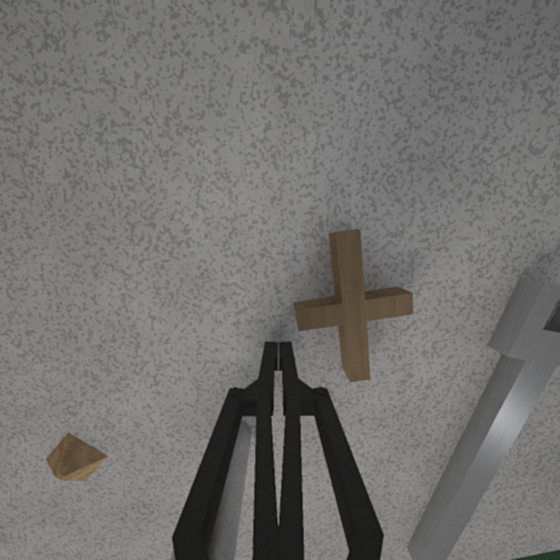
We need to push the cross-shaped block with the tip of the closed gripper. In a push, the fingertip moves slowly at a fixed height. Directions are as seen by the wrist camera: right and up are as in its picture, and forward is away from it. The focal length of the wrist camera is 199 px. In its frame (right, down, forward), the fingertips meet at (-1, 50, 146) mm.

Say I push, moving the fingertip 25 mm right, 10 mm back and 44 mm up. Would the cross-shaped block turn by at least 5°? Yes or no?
Yes

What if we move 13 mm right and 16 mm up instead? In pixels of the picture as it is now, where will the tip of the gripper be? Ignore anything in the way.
(296, 326)

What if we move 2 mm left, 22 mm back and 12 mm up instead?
(274, 340)

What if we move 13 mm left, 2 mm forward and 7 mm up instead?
(261, 337)

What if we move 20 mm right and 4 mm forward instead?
(304, 346)
